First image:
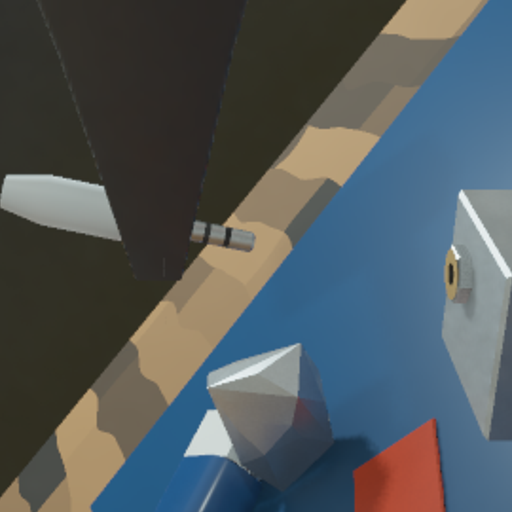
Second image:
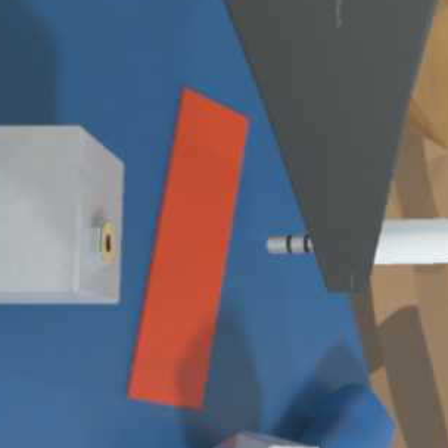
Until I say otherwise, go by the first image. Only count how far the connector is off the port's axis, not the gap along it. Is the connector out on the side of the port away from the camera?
No
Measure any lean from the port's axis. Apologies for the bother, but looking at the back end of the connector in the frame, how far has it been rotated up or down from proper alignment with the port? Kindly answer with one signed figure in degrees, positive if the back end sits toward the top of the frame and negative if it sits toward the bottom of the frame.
+11°
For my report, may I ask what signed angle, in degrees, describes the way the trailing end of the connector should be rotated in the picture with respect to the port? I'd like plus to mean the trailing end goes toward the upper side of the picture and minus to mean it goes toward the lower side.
-11°
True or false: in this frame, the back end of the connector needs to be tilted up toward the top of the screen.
False
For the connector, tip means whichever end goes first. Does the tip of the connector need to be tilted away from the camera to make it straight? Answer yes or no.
no
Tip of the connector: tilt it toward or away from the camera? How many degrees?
Toward, 5°
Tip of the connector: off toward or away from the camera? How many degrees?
Away, 5°
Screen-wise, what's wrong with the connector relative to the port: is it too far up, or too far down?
It's too far up on the screen.
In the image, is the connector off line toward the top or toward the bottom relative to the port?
Toward the top
